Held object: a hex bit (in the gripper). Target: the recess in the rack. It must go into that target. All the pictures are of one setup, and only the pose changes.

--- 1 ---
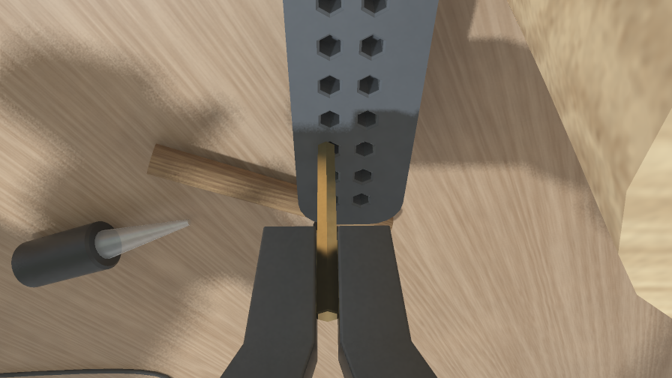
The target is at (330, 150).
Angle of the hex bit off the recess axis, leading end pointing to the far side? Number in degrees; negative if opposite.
0
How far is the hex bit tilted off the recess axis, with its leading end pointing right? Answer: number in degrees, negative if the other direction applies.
0
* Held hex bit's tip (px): (326, 147)
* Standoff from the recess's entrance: 0.2 mm

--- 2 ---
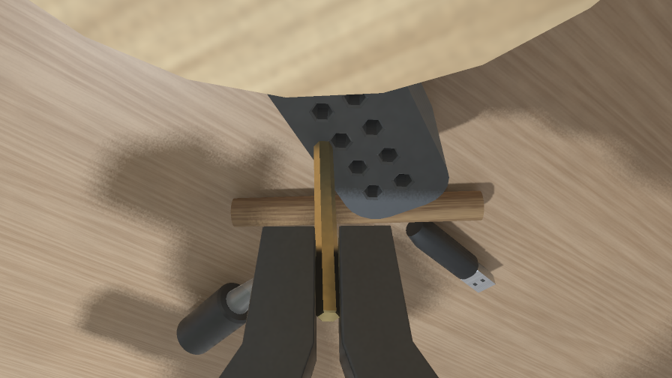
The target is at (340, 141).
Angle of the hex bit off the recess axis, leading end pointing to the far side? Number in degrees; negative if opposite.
-6
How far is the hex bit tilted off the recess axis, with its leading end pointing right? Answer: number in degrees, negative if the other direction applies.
-4
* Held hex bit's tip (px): (323, 146)
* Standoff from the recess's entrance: 1.9 mm

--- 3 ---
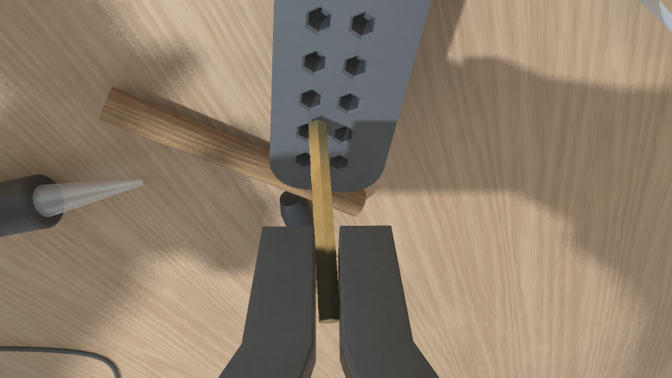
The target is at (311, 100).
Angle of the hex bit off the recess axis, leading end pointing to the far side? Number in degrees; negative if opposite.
-15
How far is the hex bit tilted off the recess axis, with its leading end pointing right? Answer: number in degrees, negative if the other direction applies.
-4
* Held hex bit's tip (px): (317, 124)
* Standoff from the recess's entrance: 0.6 mm

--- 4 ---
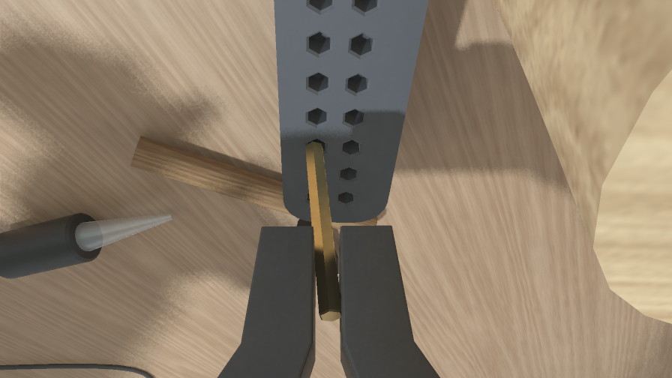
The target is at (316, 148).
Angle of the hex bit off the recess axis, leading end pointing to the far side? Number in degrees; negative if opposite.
0
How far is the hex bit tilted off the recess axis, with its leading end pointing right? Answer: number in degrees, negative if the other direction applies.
-5
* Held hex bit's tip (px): (314, 147)
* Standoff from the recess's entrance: 1.0 mm

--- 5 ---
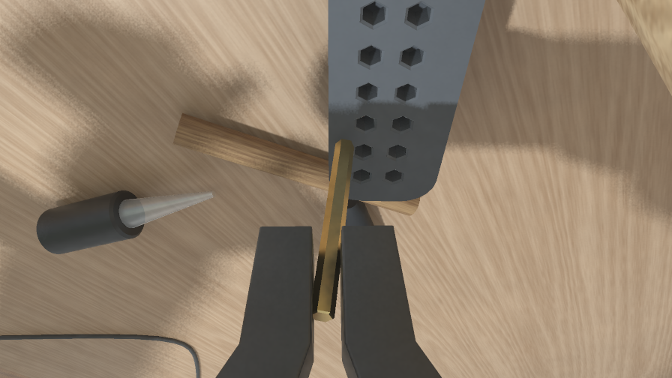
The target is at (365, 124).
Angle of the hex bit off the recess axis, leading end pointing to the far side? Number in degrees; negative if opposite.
1
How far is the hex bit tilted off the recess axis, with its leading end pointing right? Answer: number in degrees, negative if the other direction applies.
5
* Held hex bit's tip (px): (345, 144)
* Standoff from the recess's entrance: 2.1 mm

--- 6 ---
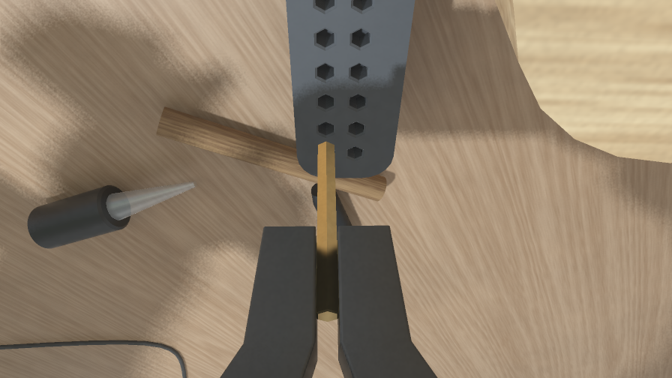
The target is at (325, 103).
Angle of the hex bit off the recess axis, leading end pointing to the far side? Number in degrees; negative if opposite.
0
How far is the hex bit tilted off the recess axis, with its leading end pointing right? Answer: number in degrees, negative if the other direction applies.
0
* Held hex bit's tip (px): (326, 147)
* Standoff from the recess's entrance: 17.5 mm

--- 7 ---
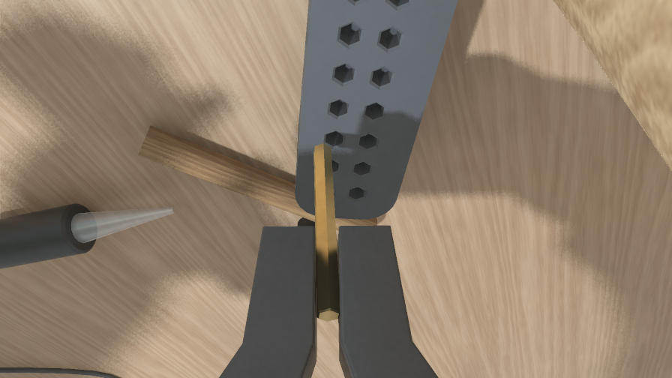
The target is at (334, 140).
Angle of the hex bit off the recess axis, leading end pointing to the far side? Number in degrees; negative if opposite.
-2
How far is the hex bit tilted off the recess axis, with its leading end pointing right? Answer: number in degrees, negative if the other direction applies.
-1
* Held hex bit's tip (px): (322, 149)
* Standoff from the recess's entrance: 4.3 mm
